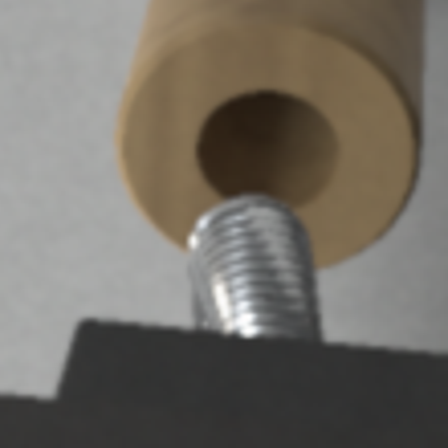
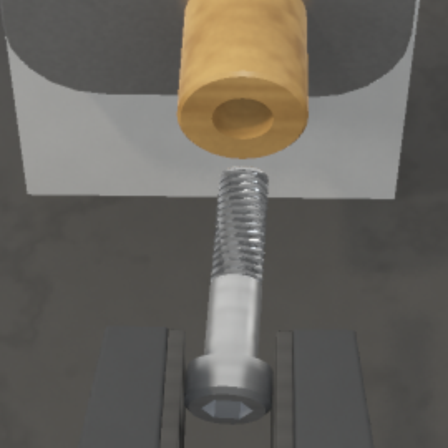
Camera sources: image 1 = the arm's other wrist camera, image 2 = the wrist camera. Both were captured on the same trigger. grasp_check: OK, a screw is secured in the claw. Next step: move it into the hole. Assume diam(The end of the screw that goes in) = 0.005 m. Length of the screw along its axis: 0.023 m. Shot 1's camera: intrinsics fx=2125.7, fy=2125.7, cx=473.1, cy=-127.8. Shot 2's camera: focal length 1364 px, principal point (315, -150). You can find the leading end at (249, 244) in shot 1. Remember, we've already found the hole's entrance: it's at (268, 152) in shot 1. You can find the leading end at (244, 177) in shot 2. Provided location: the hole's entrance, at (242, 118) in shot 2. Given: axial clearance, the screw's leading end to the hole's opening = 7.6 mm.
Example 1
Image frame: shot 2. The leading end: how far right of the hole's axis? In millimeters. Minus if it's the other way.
0.3

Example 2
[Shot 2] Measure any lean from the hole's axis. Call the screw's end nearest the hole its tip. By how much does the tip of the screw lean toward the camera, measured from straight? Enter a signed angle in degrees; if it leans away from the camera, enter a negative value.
8.7°

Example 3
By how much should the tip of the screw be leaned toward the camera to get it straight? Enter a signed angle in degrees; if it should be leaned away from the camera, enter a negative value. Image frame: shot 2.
-8.7°

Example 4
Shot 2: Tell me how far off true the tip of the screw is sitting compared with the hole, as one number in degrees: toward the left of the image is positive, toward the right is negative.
-2.4°

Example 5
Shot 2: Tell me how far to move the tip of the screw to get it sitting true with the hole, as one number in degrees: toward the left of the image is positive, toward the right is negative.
2.4°
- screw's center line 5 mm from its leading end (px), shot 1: (257, 322)
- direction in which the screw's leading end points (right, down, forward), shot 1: [-0.15, -0.45, 0.88]
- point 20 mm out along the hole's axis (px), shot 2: (237, 288)
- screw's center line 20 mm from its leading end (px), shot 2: (229, 379)
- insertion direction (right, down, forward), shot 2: [-0.02, -0.62, 0.79]
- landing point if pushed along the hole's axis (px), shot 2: (246, 117)
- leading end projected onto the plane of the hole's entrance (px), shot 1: (264, 145)
